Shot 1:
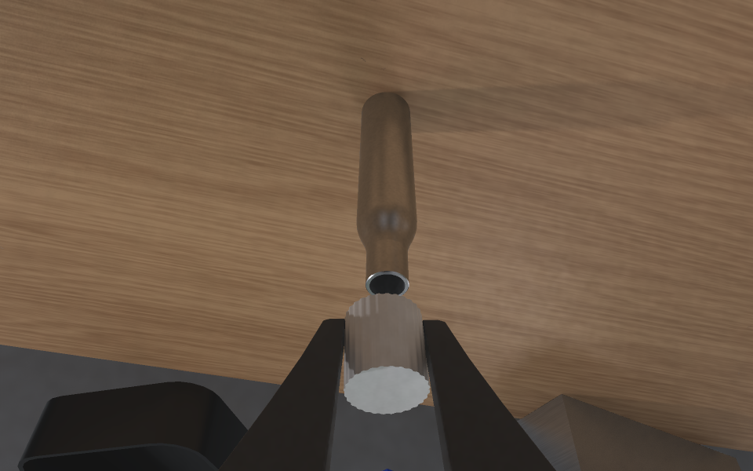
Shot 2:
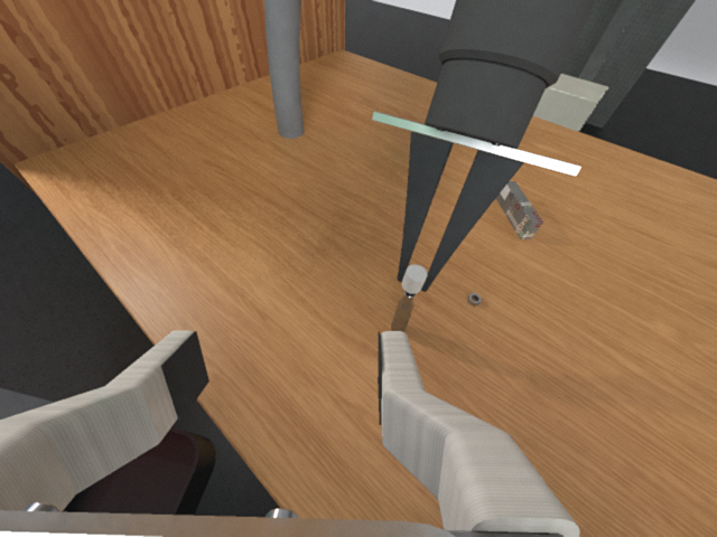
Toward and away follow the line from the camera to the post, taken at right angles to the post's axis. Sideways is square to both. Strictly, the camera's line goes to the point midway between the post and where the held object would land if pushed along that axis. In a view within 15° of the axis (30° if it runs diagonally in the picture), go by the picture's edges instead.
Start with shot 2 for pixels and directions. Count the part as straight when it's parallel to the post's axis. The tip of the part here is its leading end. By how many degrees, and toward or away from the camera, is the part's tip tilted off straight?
2 degrees, toward the camera.

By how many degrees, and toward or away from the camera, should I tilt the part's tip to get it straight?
2 degrees, away from the camera.

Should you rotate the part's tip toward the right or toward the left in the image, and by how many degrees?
Toward the right, 2°

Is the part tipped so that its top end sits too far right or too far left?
right

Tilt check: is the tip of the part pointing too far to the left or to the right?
left

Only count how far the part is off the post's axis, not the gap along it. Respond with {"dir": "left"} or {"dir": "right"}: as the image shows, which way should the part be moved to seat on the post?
{"dir": "right"}
